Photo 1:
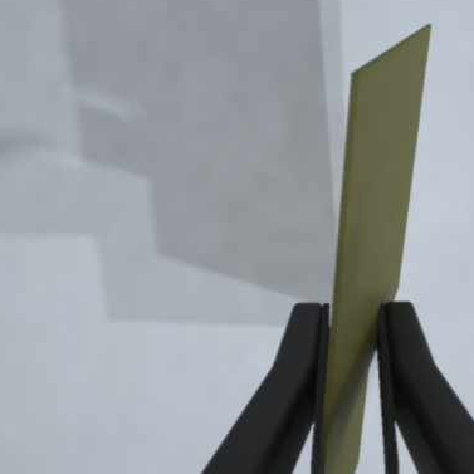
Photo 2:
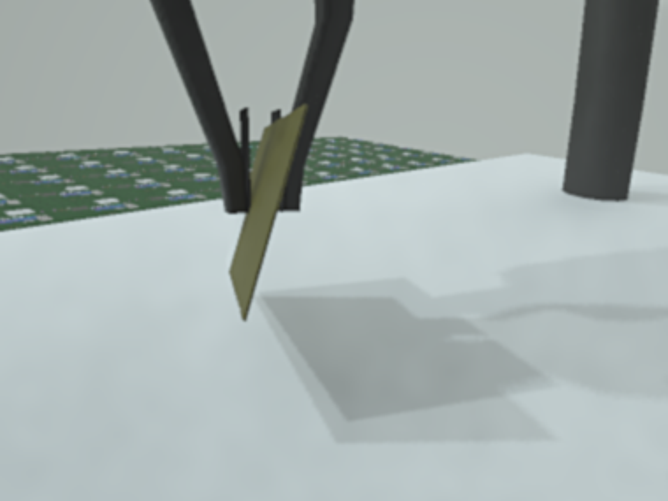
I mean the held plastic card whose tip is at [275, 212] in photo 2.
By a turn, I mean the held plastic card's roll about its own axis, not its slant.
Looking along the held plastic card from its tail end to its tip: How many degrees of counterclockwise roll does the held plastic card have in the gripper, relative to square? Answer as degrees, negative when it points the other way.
+16.8
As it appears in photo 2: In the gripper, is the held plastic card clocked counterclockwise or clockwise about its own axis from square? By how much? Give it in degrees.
16.8 degrees clockwise
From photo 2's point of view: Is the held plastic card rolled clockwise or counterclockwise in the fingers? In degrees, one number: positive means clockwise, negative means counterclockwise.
+16.8
